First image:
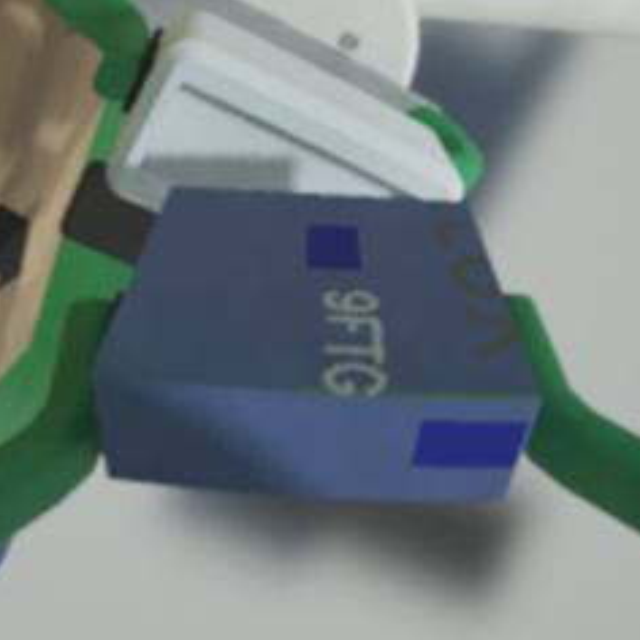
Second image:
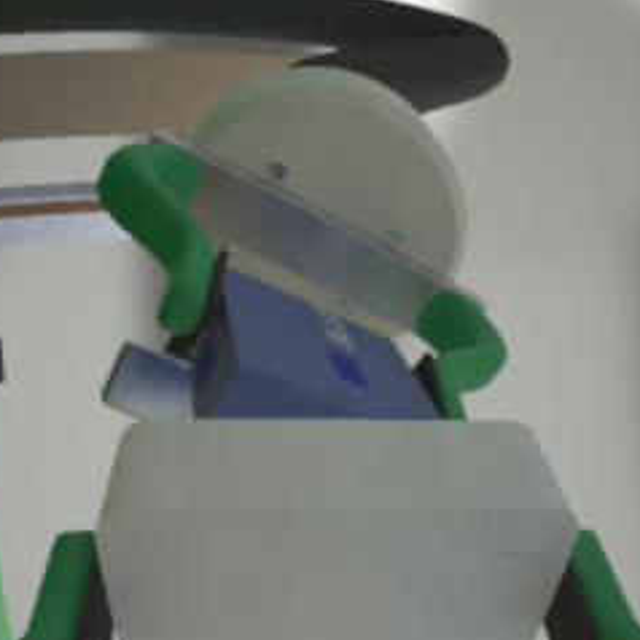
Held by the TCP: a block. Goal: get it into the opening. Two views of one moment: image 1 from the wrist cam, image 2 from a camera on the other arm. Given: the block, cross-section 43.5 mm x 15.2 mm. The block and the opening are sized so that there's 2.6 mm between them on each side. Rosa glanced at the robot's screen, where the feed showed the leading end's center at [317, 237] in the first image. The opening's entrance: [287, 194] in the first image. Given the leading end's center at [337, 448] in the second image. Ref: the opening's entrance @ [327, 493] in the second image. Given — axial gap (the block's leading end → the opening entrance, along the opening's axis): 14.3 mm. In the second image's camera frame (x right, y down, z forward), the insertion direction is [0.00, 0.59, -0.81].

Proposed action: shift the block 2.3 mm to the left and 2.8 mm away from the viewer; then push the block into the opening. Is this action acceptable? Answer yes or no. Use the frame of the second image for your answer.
No. That move goes the wrong way. Swing the block's back end 8 deg to the right, pivoting on its leading end. Roll it 28 deg clockwise, as seen from its back end. Shift the block 2.3 mm to the left and 2.8 mm toward the viewer. Then push it straight in.
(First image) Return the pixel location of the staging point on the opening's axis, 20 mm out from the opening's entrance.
[296, 264]
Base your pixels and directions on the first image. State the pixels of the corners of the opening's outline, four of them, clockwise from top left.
[182, 80], [436, 206], [372, 289], [129, 183]
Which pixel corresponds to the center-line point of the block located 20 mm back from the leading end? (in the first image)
[315, 314]
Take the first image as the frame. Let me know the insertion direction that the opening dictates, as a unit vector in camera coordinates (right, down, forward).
[-0.02, -0.52, 0.85]
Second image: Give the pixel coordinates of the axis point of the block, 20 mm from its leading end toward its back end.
[313, 386]
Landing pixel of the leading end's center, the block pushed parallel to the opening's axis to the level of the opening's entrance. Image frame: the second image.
[345, 506]
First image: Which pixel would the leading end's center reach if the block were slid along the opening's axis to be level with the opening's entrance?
[308, 190]
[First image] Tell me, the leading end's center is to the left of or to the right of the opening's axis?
right
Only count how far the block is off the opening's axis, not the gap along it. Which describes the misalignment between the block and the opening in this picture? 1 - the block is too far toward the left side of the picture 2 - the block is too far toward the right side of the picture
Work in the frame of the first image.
2
